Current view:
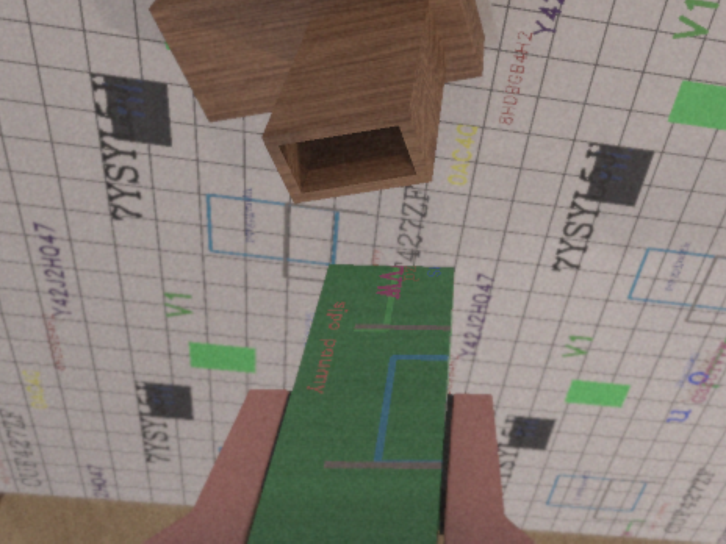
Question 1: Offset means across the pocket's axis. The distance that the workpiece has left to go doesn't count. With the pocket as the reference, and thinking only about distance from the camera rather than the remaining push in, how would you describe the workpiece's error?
Further from the camera than the target

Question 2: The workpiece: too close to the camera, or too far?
Too far

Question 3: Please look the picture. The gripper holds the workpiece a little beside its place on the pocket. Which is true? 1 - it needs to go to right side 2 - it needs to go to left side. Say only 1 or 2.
2

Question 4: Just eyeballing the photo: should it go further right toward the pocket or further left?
It should go further left.

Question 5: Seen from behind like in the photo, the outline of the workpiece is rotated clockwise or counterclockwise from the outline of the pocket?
clockwise

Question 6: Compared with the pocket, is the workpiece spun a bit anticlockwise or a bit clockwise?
clockwise

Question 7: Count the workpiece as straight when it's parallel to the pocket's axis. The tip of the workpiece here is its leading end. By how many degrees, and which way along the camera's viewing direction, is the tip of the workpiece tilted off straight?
9° away from the camera

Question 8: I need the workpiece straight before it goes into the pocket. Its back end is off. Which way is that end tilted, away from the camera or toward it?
Toward the camera.

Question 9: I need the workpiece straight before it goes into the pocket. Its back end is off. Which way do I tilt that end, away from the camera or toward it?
Away from the camera.
